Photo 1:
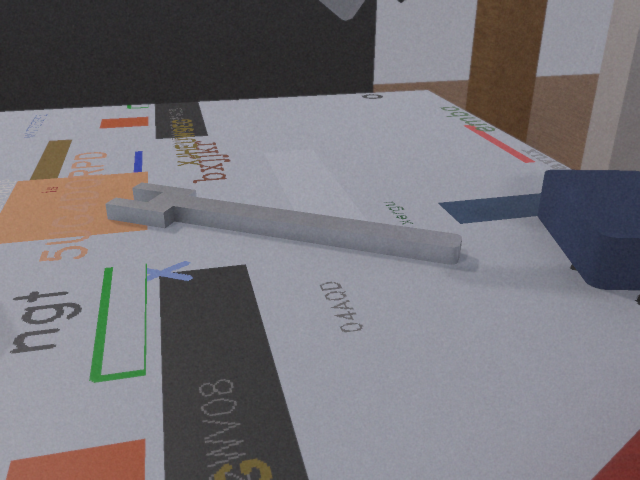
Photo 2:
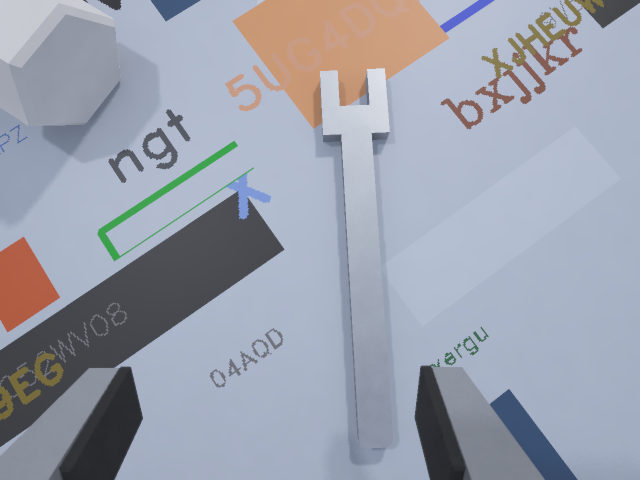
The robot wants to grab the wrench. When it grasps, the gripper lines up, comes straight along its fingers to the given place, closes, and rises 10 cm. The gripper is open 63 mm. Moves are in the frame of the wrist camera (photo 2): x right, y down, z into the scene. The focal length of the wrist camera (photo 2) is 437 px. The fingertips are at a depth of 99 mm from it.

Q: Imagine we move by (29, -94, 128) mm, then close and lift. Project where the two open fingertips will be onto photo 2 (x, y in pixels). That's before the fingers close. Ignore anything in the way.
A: (297, 126) and (418, 125)

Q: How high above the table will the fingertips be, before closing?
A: 10 mm

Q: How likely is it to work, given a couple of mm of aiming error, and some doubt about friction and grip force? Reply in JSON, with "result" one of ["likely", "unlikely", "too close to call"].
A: {"result": "too close to call"}

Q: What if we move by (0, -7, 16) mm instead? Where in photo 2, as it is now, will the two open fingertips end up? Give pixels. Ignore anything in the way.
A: (163, 345) and (403, 344)

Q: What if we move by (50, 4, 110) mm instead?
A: (339, 320) and (471, 319)
